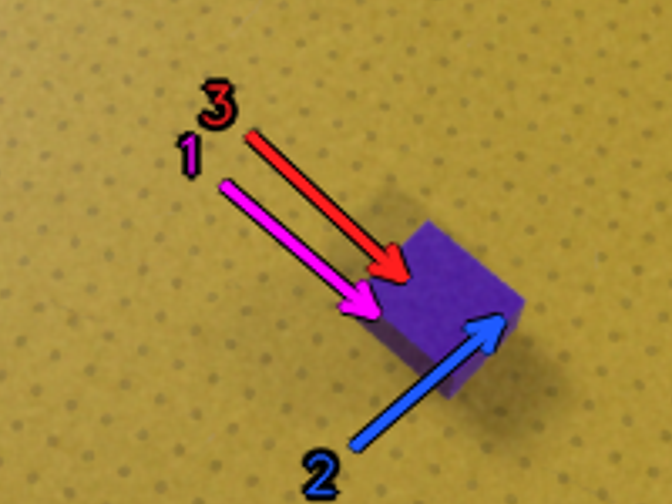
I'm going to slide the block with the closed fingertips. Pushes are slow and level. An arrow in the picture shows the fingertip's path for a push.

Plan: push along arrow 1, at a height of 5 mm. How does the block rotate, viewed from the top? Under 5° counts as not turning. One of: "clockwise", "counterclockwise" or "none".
counterclockwise
